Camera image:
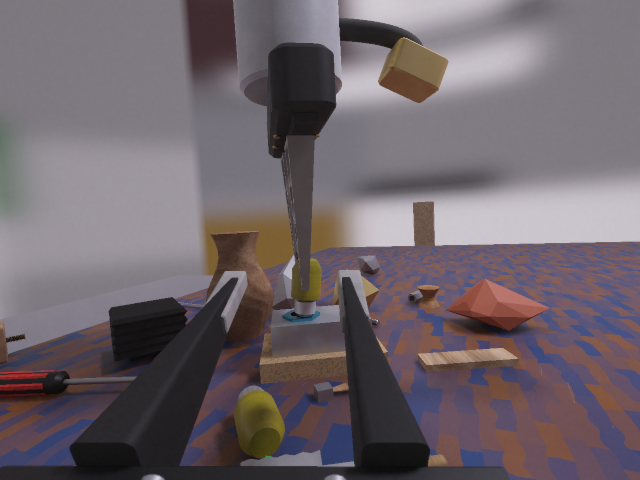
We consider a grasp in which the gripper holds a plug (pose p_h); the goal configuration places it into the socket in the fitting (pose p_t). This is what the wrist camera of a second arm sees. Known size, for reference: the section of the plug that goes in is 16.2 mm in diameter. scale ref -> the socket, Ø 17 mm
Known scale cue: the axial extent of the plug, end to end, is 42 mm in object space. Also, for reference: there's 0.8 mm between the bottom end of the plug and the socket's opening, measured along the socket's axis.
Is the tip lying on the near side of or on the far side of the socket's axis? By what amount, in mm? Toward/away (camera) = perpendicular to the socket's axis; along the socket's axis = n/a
Unclear from this view: somewhere between 11.0 mm to the near side and 0.0 mm. A closer look or another angle would help.
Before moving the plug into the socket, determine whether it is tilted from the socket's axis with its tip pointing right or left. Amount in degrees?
6° left
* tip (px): [304, 314]
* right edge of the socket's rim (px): [312, 312]
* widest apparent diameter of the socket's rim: 22 px
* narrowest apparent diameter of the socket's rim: 6 px
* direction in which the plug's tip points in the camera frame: [-0.05, 0.99, 0.10]
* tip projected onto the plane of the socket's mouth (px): [304, 315]
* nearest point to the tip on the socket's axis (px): [301, 312]
